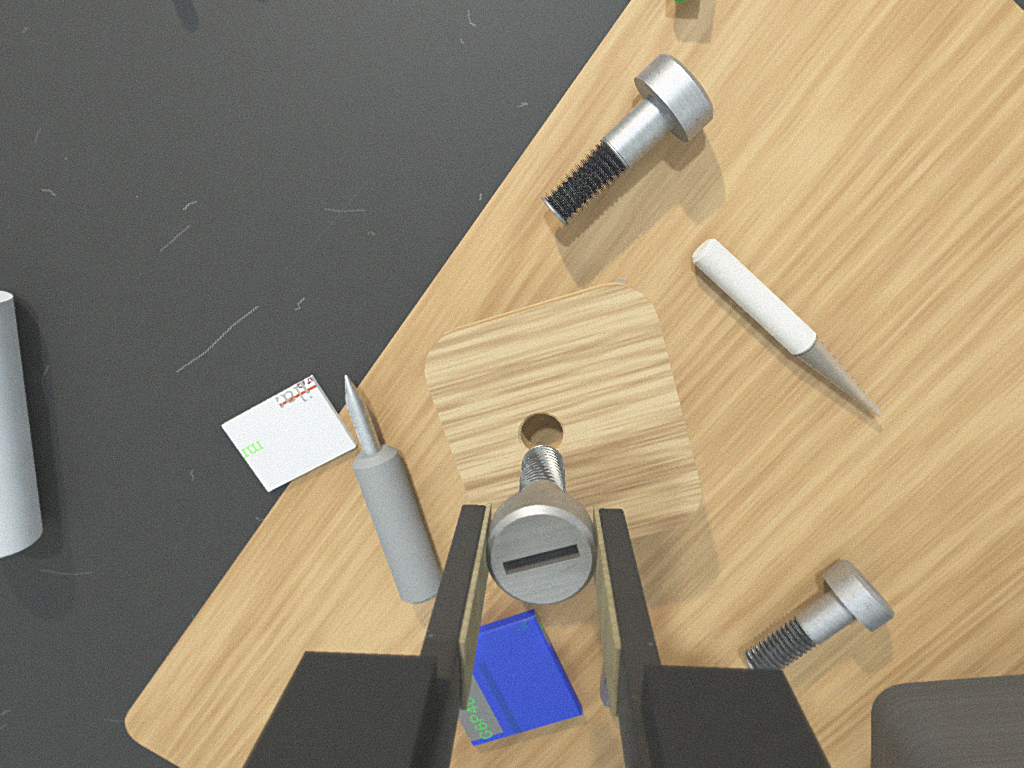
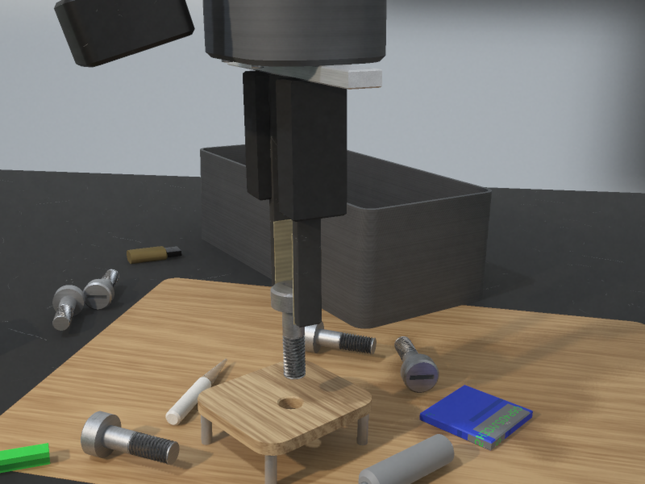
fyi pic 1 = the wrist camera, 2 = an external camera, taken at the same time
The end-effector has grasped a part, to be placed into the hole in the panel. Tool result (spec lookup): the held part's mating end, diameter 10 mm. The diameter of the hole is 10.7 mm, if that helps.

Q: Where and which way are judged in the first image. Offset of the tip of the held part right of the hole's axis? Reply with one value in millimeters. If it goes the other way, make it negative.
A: 0.6
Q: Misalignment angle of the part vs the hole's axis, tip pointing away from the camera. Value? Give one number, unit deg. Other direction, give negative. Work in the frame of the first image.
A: 2
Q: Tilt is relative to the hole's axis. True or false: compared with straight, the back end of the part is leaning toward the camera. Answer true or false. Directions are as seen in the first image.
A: true
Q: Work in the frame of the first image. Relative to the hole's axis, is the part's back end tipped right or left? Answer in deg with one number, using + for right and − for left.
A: 0
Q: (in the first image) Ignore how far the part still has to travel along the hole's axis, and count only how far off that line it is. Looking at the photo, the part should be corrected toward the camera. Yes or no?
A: Yes
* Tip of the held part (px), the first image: (542,464)
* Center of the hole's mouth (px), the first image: (541,434)
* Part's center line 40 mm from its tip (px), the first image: (541,555)
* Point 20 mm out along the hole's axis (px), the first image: (540,469)
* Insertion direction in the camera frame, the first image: [0.06, -0.30, 0.95]
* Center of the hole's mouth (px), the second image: (290,402)
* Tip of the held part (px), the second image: (294,374)
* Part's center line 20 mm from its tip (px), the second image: (293,333)
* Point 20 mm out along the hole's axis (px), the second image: (291,361)
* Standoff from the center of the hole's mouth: 12.9 mm
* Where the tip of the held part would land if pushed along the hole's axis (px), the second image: (294,401)
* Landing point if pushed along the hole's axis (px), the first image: (543,442)
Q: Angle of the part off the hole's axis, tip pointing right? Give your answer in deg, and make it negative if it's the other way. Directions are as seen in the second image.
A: 2
